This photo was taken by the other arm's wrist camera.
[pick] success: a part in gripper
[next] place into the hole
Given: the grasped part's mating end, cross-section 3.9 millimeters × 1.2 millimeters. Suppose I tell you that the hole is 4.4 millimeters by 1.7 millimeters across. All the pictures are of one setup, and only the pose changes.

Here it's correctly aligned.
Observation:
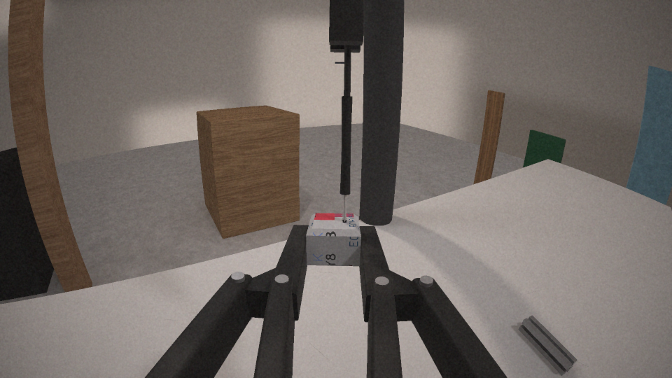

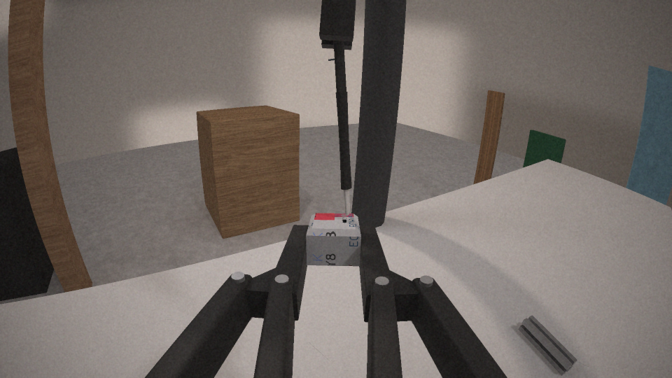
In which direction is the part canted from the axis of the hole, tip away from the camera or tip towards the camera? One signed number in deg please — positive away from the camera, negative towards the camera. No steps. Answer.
2
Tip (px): (347, 214)
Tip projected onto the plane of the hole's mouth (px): (347, 219)
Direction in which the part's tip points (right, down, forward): [0.05, 0.96, 0.28]

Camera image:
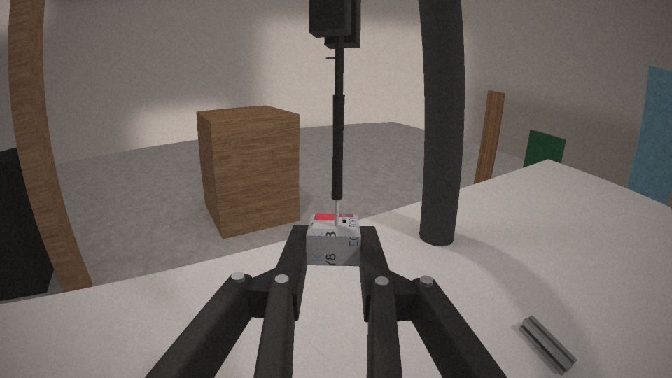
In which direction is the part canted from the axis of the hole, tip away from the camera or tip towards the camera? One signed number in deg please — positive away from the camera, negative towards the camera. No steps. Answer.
5
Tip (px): (336, 225)
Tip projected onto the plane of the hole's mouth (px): (336, 225)
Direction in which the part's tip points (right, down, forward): [-0.02, 0.94, 0.33]
